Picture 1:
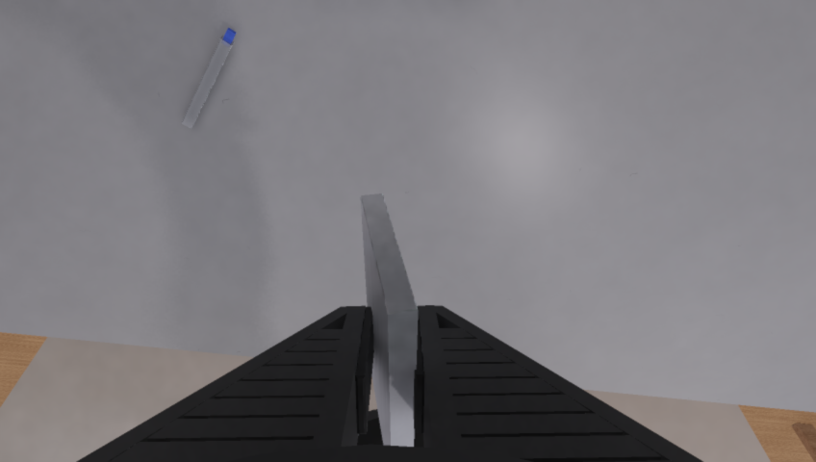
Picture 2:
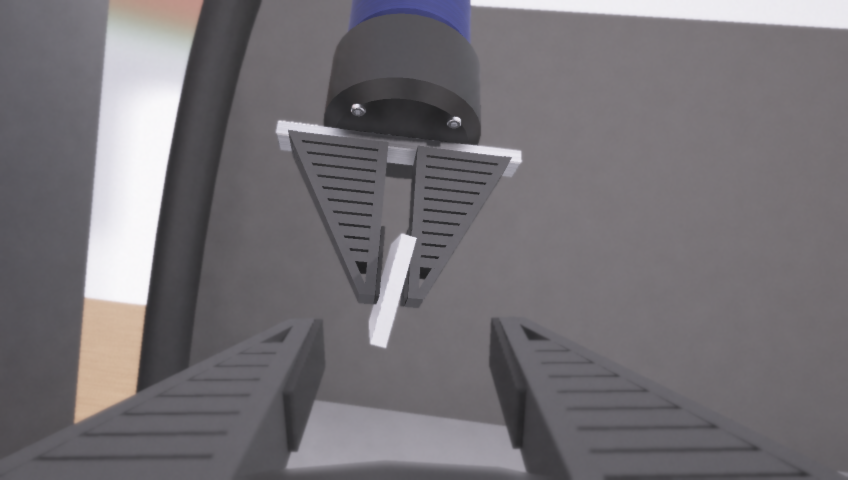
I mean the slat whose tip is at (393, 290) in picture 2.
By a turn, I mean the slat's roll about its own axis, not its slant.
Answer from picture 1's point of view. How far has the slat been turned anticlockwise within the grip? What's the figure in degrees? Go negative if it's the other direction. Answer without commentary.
11
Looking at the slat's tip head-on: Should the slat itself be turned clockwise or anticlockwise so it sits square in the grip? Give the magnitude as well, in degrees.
11 degrees anticlockwise
